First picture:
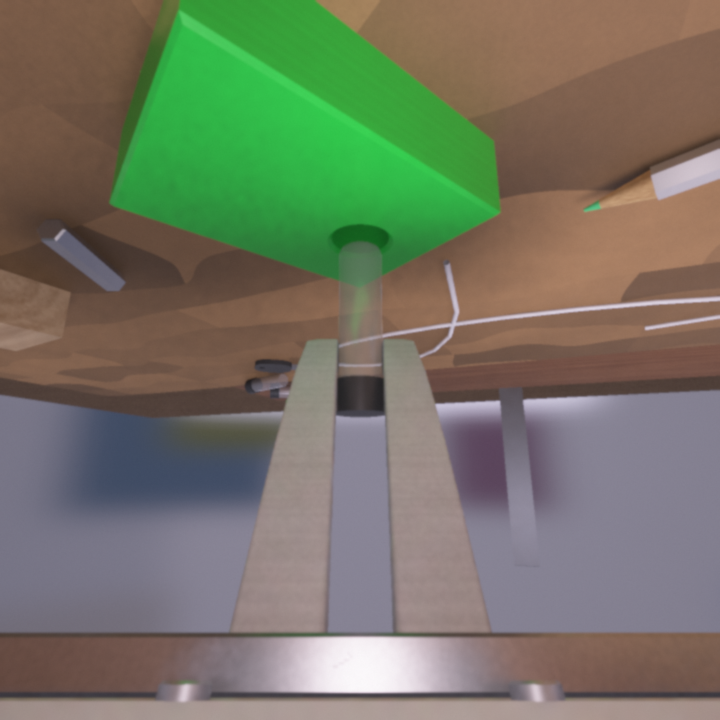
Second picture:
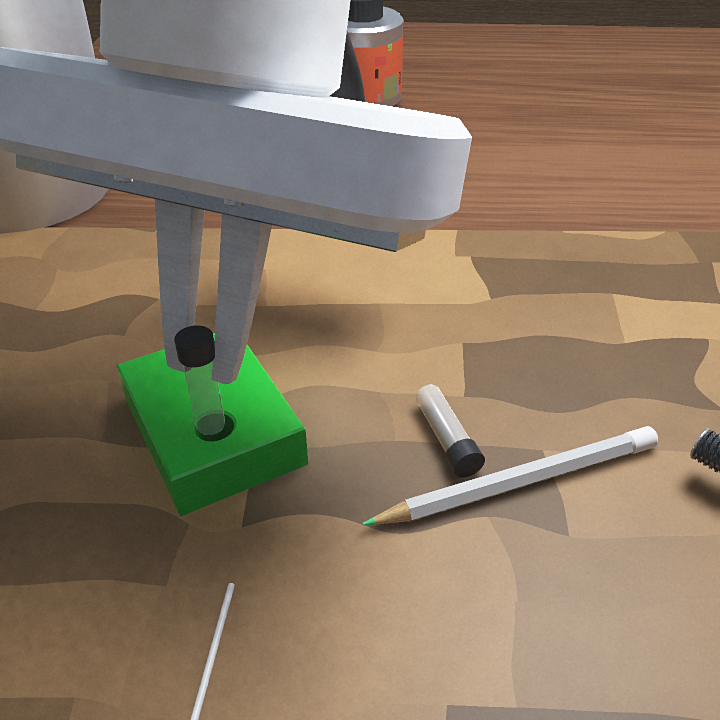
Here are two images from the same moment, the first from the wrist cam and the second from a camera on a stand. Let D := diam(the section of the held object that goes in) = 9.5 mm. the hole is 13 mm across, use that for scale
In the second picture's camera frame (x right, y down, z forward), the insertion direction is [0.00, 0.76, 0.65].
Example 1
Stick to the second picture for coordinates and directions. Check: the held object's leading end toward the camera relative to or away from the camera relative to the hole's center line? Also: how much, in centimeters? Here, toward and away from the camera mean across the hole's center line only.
0.13 cm toward
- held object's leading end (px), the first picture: (360, 251)
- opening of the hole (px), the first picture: (360, 242)
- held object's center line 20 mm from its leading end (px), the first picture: (360, 334)
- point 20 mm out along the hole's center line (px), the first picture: (360, 326)
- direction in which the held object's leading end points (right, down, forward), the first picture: [0.00, -0.97, 0.26]
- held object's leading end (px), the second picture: (210, 425)
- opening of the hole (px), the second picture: (213, 425)
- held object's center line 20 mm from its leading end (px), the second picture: (202, 380)
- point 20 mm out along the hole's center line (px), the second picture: (205, 380)
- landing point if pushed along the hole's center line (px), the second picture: (211, 428)
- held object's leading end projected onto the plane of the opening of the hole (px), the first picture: (360, 246)
